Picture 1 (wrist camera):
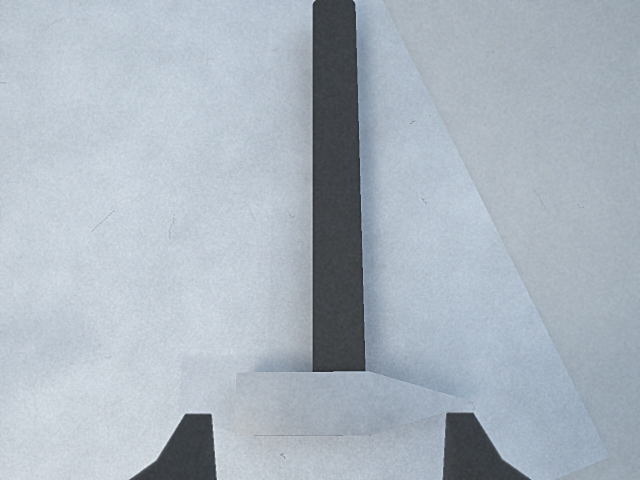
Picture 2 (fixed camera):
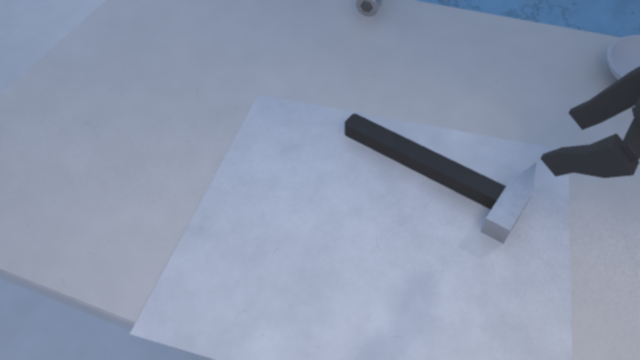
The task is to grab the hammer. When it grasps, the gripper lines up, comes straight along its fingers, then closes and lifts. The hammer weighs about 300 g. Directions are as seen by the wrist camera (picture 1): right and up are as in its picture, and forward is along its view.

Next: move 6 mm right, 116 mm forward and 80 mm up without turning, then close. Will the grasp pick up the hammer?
No.

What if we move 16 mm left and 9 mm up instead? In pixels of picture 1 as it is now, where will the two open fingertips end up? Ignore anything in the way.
(141, 410) and (371, 409)

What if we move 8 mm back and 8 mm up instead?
(208, 422) and (451, 421)
